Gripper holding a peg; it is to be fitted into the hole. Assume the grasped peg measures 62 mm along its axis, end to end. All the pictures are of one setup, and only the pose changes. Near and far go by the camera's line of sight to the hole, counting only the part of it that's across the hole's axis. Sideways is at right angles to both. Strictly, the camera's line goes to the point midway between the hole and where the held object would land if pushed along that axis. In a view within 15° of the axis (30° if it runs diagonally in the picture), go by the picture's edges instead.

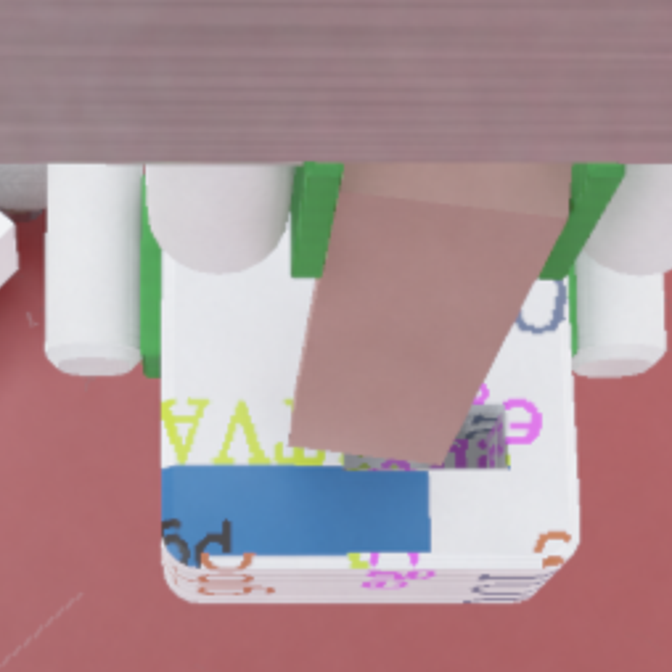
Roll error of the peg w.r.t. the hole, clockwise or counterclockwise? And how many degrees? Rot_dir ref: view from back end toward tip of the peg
clockwise, 7 degrees
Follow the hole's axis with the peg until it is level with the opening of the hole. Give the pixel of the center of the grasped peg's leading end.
[370, 387]
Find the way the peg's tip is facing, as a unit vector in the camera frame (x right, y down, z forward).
[-0.02, 0.24, 0.97]

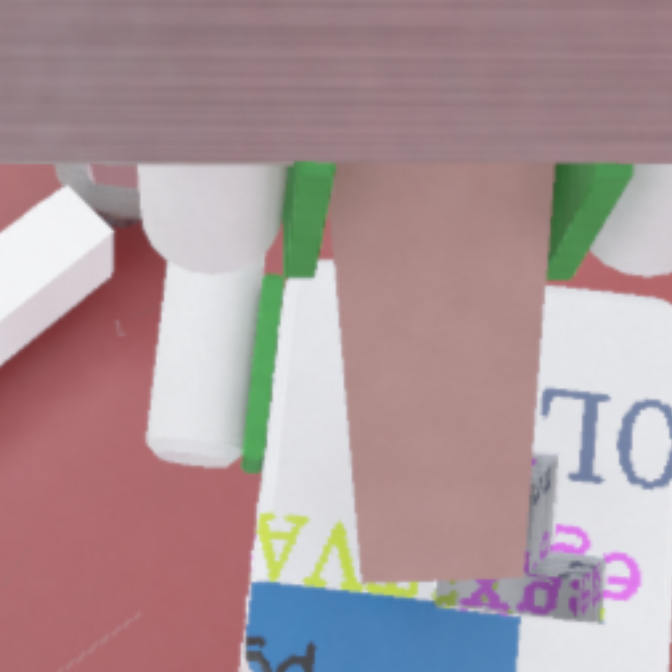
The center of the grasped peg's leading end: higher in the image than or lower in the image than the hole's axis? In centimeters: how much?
higher, 0.10 cm
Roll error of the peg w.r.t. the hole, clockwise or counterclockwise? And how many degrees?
counterclockwise, 7 degrees
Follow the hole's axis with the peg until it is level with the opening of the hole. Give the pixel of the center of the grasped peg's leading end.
[431, 521]
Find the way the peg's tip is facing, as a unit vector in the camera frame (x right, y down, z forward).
[0.10, 0.51, 0.86]

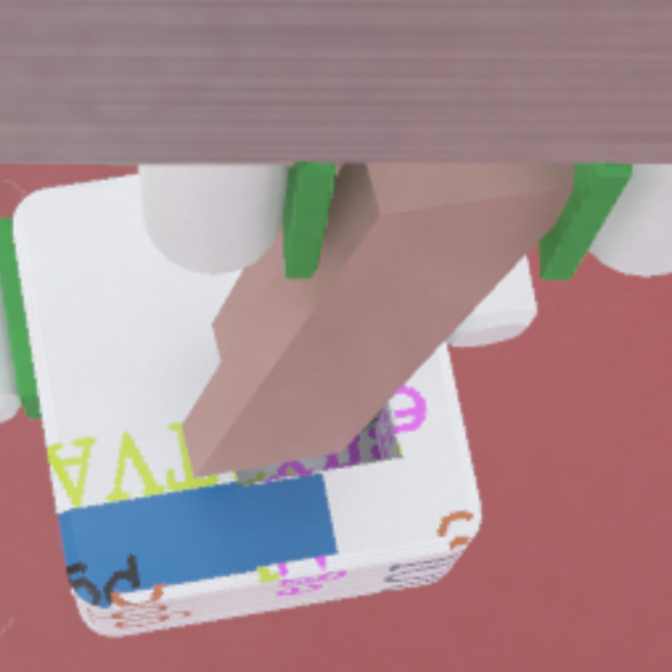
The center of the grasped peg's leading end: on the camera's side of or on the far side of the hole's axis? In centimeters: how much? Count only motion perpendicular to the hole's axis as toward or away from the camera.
camera's side, 0.17 cm
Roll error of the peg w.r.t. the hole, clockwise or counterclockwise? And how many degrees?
counterclockwise, 4 degrees
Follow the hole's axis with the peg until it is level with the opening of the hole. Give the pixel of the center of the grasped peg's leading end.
[249, 400]
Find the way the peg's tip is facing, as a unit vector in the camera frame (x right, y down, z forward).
[-0.21, 0.27, 0.94]

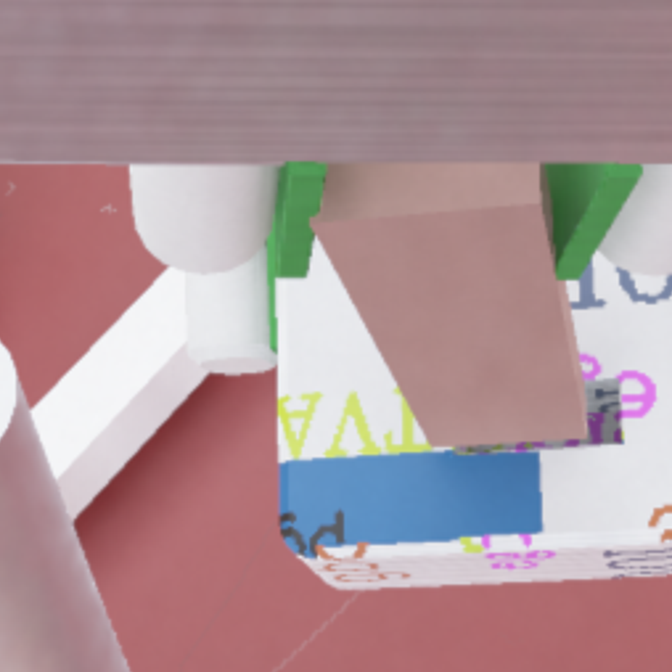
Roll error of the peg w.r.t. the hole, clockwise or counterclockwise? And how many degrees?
0 degrees
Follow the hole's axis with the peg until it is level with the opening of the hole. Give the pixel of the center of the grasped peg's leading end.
[507, 375]
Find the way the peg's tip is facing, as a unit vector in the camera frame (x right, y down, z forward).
[0.23, 0.22, 0.95]

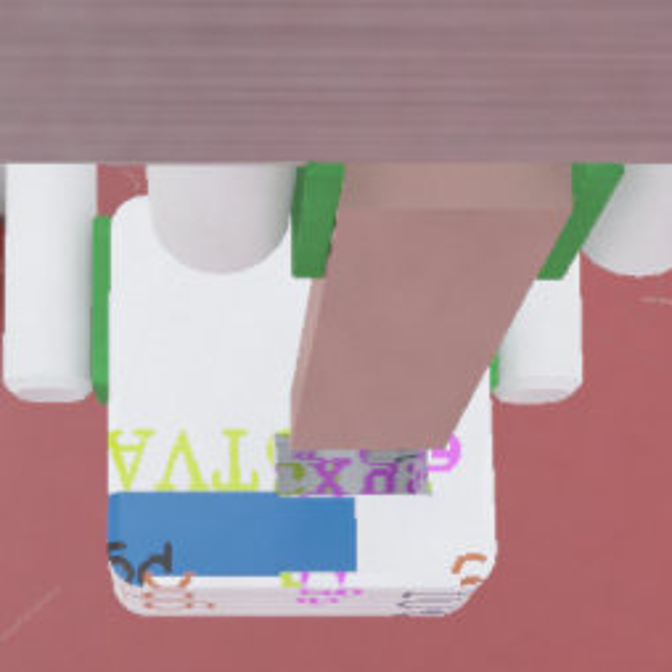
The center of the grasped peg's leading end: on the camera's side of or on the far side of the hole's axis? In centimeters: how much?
0.00 cm
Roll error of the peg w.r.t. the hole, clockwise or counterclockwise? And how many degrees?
0 degrees
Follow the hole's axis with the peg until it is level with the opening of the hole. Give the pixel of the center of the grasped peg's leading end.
[351, 420]
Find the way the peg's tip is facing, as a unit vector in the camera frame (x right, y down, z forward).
[-0.02, 0.23, 0.97]

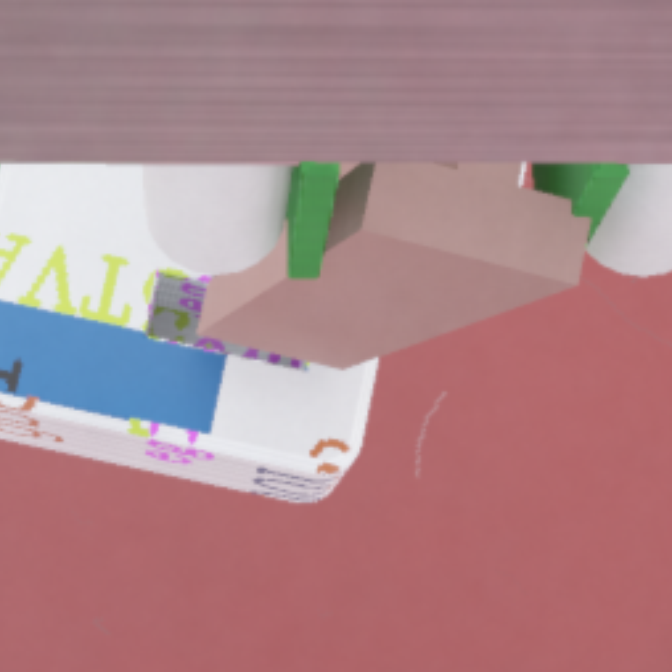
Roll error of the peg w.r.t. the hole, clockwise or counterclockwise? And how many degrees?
0 degrees
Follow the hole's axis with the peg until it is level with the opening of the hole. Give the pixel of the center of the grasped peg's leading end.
[284, 284]
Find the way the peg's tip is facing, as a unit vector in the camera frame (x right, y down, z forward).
[-0.19, 0.03, 0.98]

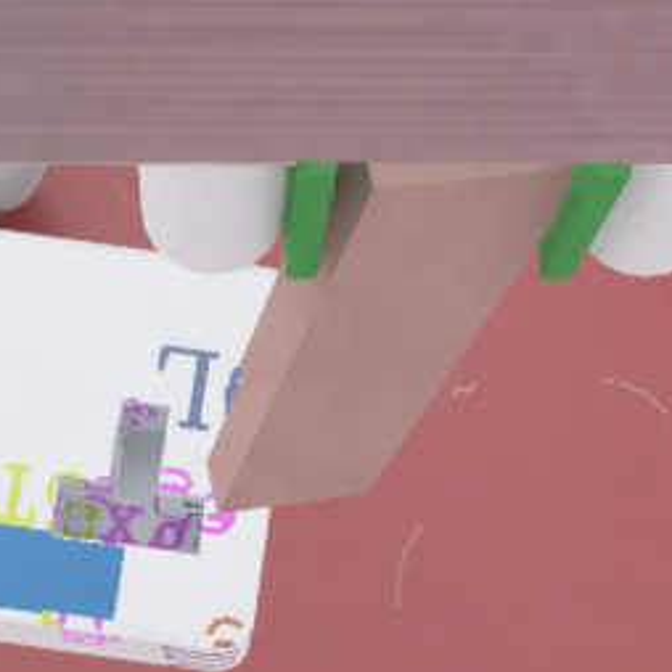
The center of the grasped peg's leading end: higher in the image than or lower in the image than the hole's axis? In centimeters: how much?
lower, 0.16 cm
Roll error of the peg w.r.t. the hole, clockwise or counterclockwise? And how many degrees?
counterclockwise, 19 degrees
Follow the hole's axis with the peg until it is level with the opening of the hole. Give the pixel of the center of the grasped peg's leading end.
[266, 487]
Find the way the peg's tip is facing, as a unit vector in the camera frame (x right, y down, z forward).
[-0.17, 0.35, 0.92]

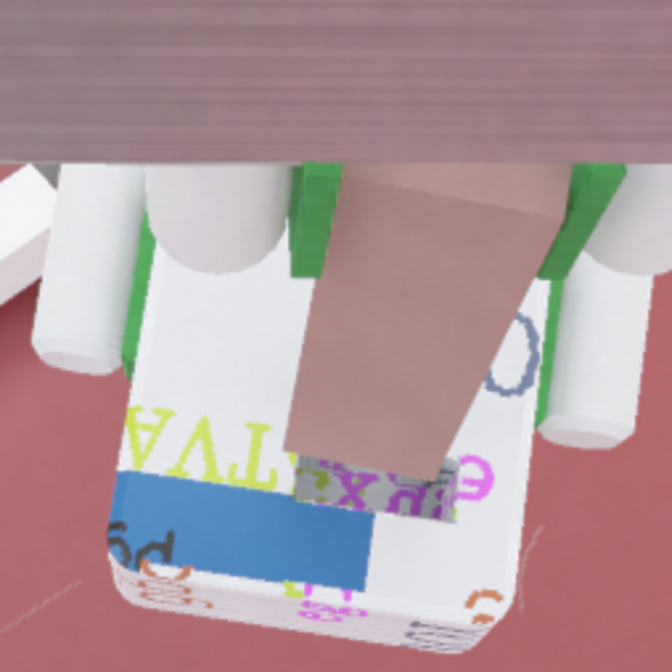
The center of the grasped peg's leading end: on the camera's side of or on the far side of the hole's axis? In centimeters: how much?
far side, 0.14 cm
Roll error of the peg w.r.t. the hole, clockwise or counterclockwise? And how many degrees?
clockwise, 3 degrees
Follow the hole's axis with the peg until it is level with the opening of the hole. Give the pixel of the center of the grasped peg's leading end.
[365, 412]
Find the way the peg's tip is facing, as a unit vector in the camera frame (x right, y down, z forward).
[-0.03, 0.27, 0.96]
